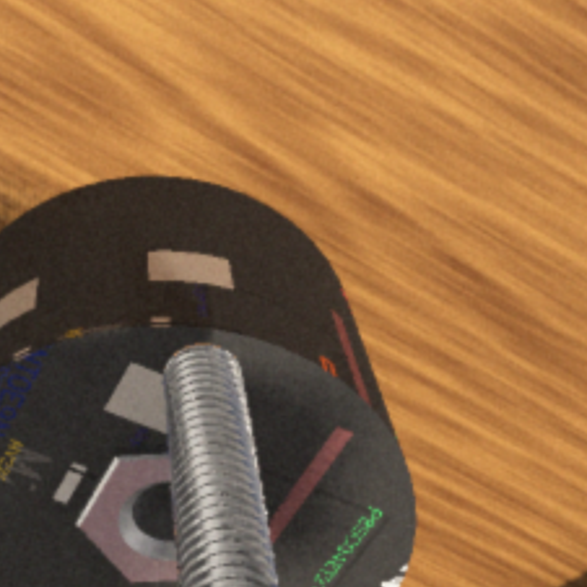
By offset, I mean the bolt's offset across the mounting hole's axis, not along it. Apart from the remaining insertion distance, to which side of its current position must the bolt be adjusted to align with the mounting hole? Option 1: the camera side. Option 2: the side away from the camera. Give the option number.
2
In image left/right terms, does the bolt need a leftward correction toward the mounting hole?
Yes
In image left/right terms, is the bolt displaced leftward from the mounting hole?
No
